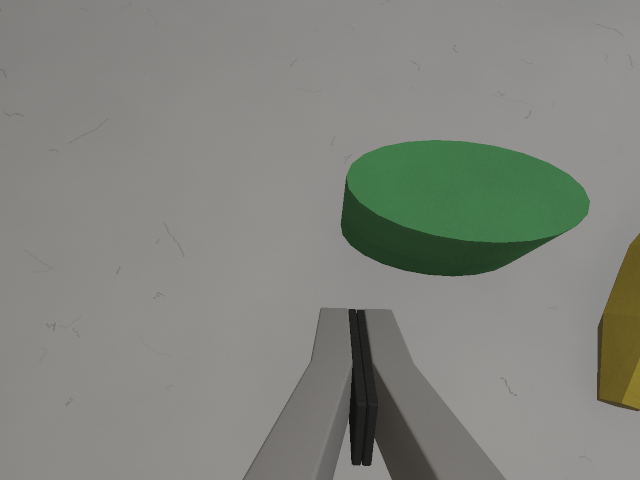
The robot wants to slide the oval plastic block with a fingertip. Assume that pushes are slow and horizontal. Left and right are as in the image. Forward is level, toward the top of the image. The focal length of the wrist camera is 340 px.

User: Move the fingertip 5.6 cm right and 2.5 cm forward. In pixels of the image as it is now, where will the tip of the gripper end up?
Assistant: (505, 264)

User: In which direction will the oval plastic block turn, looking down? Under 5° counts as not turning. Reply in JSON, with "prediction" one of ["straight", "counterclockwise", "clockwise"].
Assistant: {"prediction": "counterclockwise"}

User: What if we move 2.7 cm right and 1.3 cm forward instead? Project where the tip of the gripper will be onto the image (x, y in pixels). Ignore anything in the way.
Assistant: (429, 298)

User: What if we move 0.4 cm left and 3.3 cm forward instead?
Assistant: (341, 244)

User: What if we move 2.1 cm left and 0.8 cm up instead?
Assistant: (289, 333)

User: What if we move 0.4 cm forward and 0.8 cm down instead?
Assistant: (352, 326)
